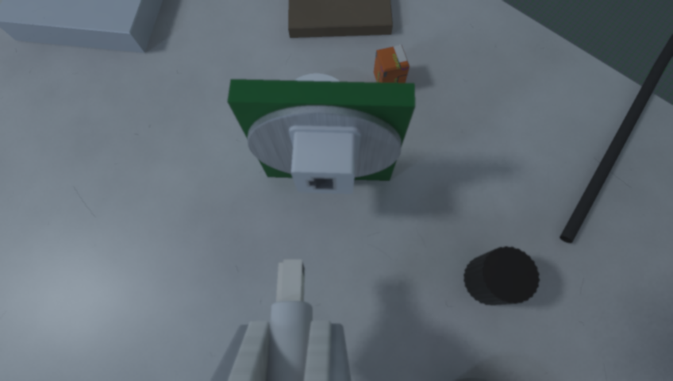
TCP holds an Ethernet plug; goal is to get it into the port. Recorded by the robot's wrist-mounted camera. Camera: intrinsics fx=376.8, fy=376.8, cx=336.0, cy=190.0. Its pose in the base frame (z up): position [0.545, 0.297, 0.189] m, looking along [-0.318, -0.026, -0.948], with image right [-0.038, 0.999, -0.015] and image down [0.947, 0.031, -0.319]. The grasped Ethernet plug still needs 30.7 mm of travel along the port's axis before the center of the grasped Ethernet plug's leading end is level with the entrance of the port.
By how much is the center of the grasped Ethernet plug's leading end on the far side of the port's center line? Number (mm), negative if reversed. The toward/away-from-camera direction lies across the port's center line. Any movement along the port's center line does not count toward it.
3
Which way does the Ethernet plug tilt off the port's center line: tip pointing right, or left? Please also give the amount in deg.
Left, 2 degrees
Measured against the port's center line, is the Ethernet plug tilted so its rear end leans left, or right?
Right
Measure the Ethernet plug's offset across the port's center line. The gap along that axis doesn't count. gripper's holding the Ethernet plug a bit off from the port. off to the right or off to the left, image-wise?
to the left
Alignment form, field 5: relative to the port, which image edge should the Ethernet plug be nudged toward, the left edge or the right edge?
Right edge
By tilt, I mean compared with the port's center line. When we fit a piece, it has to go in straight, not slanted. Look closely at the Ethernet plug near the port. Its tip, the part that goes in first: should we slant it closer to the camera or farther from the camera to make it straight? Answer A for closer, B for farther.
A
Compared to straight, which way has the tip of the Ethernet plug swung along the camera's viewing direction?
Away from the camera
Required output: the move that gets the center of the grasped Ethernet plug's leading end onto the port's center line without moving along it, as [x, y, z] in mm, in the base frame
[0.0, 9.5, 2.6]
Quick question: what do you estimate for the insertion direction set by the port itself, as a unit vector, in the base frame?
[-1.00, 0.00, 0.00]
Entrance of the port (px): [323, 183]
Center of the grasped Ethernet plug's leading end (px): [294, 263]
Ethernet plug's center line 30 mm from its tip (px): [290, 352]
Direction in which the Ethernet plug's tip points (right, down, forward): [-0.01, -0.88, 0.47]
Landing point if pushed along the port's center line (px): [300, 185]
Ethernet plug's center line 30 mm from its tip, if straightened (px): [288, 352]
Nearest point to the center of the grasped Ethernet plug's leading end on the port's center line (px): [319, 263]
